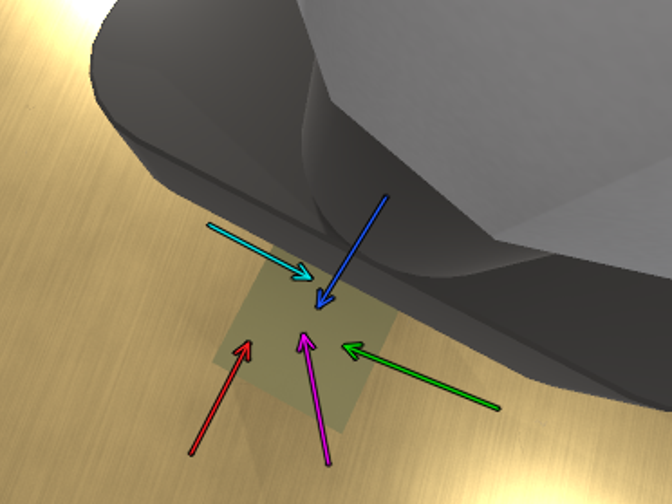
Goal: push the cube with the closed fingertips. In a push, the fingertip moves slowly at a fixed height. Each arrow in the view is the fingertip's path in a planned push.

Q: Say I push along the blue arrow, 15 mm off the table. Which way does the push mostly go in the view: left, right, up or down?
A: down

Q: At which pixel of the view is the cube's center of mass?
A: (304, 329)

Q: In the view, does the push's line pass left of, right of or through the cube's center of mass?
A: Through it

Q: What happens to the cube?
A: It slides along with almost no turn.
